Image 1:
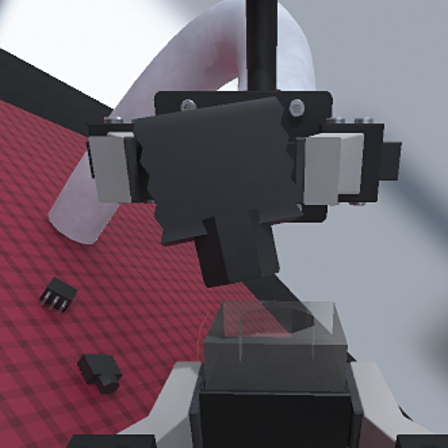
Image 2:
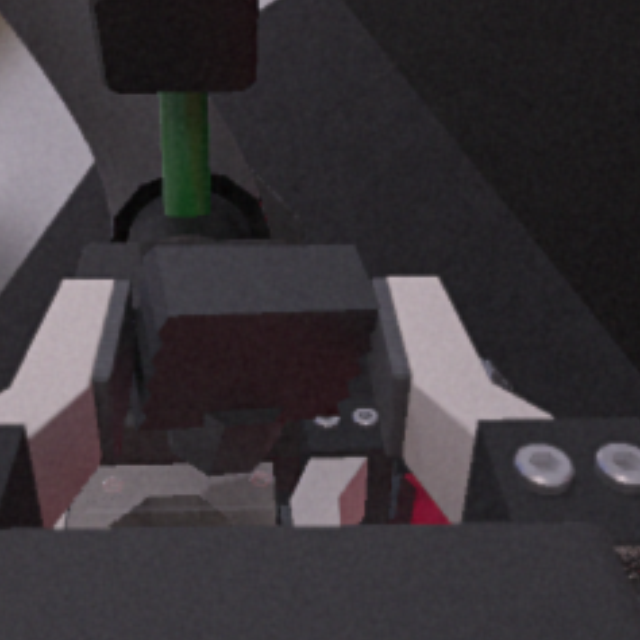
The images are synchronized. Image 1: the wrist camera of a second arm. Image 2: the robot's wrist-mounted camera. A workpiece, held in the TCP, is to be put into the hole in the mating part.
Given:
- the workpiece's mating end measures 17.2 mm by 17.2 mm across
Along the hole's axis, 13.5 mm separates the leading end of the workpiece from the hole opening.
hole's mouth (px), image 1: (276, 319)
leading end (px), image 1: (242, 280)
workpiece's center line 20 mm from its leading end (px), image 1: (222, 190)
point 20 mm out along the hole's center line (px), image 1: (277, 243)
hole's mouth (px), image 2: (170, 544)
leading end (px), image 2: (219, 429)
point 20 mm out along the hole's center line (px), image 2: (162, 453)
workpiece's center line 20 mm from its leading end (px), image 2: (244, 350)
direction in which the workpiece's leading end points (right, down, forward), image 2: [-0.22, 0.71, 0.67]
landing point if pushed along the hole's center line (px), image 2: (221, 488)
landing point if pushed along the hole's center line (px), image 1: (243, 334)

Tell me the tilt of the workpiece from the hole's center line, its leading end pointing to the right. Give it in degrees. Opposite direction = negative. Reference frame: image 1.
11.5

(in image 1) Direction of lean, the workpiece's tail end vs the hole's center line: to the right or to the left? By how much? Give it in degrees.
11.5° left

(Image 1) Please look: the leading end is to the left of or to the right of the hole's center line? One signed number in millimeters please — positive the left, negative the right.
8.5

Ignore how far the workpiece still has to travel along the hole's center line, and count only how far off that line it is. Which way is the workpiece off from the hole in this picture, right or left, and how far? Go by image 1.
Left, 8.5 mm

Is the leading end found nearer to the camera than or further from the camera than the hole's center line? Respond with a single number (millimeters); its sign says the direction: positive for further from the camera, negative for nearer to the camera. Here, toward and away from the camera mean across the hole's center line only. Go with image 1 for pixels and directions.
-10.7

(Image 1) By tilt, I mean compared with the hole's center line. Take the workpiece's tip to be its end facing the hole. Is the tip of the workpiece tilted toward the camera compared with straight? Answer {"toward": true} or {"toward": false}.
{"toward": true}

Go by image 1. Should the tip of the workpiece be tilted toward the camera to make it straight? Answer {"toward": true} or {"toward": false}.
{"toward": false}

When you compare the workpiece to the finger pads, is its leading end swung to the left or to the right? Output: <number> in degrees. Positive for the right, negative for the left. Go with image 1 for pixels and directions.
12.4

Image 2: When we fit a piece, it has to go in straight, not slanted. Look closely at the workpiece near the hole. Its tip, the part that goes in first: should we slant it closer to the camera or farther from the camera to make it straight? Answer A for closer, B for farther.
A

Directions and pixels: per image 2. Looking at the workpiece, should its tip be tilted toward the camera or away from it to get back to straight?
toward
